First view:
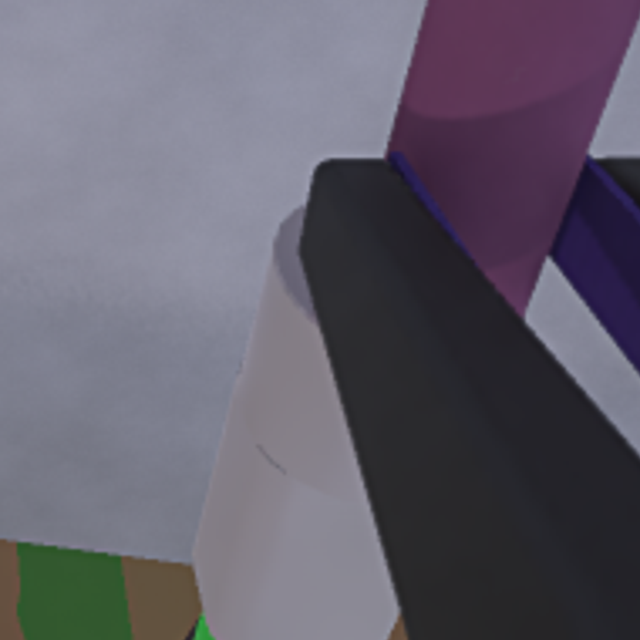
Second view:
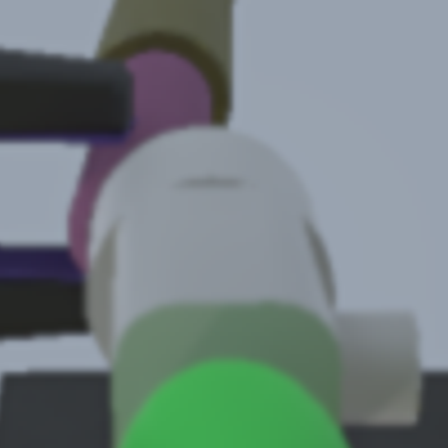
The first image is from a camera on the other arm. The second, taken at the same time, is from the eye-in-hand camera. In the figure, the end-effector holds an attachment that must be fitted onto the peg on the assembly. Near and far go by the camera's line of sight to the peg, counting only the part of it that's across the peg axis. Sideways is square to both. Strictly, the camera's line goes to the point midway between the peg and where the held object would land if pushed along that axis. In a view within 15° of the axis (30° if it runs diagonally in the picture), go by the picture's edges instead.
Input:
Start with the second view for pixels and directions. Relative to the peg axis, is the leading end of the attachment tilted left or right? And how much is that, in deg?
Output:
3° left
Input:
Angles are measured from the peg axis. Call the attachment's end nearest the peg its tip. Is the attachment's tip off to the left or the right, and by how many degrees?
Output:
The left, 3°
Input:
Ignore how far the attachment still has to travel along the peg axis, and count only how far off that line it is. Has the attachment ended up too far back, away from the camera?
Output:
No
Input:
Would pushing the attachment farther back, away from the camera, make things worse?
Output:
No
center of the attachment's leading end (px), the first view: (397, 270)
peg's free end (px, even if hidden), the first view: (426, 320)
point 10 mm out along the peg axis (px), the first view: (399, 403)
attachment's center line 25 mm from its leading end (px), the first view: (336, 448)
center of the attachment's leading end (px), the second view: (204, 236)
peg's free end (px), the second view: (133, 234)
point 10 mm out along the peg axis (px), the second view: (128, 265)
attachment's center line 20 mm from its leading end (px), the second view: (212, 302)
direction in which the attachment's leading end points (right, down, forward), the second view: [-0.05, -0.30, 0.95]
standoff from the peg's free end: 1 mm
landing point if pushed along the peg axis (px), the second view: (204, 234)
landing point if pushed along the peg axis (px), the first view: (399, 264)
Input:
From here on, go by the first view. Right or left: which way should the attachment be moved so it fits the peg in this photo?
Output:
right
